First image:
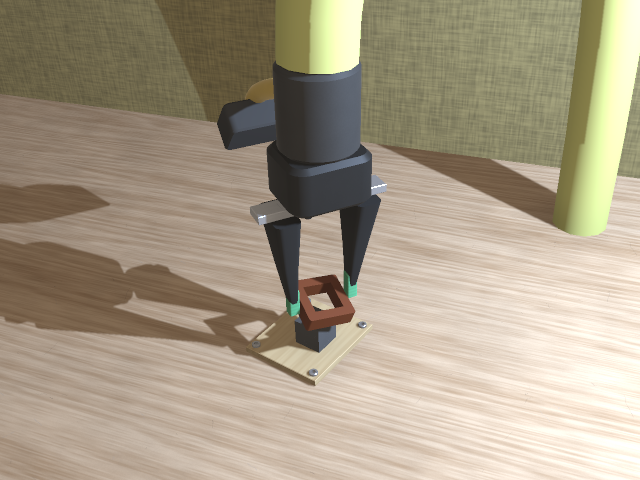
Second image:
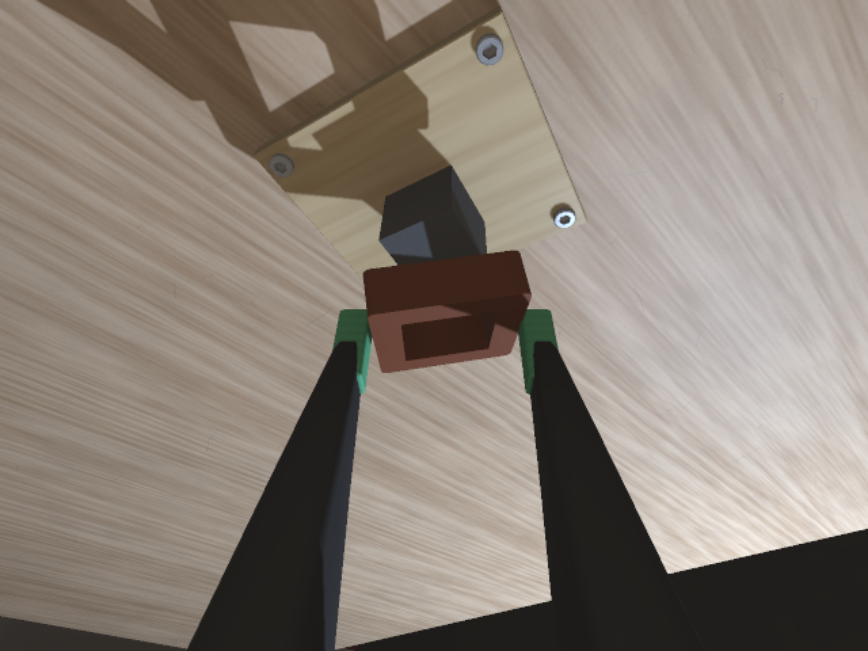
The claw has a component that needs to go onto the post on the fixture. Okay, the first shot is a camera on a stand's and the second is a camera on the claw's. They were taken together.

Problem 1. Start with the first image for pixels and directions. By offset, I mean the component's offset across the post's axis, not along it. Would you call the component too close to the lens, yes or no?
Yes
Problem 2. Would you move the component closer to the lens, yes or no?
No
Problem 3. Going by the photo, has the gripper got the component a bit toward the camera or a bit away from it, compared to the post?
A bit toward the camera, 2.8 mm.
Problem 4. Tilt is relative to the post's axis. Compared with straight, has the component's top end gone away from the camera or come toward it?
Toward
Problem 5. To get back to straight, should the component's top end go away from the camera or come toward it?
Away
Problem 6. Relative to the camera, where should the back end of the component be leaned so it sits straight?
Away from the camera
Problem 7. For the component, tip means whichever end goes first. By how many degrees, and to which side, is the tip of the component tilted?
16° to the left
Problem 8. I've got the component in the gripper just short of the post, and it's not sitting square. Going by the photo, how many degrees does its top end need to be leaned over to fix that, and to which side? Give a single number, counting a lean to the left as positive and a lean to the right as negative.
16°
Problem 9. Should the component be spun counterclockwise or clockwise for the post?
Counterclockwise
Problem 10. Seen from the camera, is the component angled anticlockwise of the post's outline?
No
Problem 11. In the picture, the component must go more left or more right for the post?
More left
